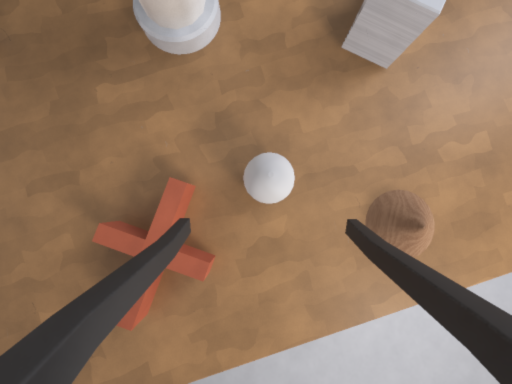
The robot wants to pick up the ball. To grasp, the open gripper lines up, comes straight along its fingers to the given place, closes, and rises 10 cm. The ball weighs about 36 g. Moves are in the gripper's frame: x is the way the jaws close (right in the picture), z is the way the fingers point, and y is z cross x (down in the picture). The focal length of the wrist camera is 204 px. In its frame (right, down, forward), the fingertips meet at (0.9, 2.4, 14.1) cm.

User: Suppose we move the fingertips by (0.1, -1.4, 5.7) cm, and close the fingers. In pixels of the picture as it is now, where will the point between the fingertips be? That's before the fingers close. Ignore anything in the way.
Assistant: (266, 185)

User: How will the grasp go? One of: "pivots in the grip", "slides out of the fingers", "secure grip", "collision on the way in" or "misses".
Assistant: secure grip

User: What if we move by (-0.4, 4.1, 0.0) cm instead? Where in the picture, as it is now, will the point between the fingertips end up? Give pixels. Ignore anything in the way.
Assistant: (262, 276)

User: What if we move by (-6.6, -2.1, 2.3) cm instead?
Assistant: (182, 187)

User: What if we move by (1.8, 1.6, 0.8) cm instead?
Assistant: (290, 241)

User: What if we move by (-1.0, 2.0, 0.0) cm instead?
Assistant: (254, 250)

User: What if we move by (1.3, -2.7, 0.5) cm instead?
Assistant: (287, 187)

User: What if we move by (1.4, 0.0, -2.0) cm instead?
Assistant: (294, 240)

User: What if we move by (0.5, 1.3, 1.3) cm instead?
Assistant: (273, 233)

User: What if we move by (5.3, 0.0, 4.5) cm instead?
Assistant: (324, 204)
